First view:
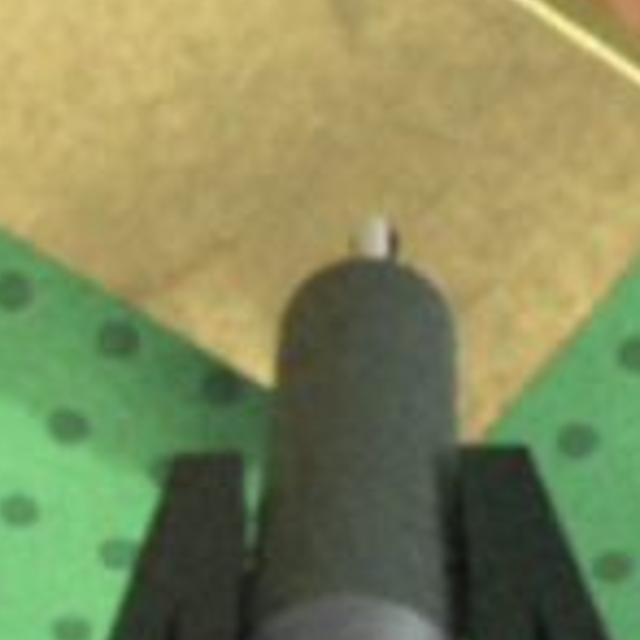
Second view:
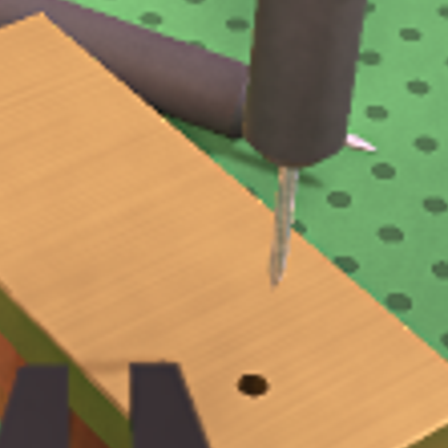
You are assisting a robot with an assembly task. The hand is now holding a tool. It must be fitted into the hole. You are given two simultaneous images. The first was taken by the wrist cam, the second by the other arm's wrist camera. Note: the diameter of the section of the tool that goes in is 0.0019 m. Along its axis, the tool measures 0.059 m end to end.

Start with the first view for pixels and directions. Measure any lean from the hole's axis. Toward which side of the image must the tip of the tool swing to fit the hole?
Left
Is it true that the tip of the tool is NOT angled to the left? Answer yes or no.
yes
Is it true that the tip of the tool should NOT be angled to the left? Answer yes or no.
no
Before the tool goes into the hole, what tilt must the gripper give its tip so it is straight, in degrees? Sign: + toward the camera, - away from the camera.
+6°
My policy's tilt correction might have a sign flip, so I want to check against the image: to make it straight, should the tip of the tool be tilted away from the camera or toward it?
The tip should be tilted toward the camera.
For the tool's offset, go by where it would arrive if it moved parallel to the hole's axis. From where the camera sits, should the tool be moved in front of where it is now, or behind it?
behind
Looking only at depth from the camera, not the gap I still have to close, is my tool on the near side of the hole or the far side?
It's on the near side.
